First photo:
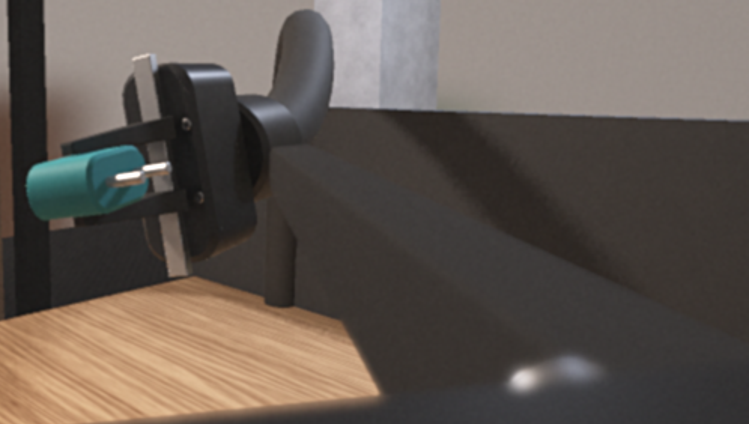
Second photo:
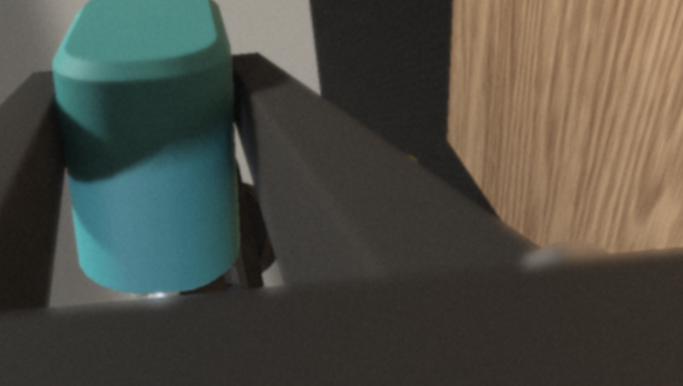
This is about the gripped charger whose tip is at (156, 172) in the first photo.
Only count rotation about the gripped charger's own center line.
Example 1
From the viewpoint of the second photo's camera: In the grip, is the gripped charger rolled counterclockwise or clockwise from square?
Clockwise
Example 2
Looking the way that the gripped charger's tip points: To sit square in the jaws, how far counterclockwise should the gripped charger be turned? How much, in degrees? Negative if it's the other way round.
3
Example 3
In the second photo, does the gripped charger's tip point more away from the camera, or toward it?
Away
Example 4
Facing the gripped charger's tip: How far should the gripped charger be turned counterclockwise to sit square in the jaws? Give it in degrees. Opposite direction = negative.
-3
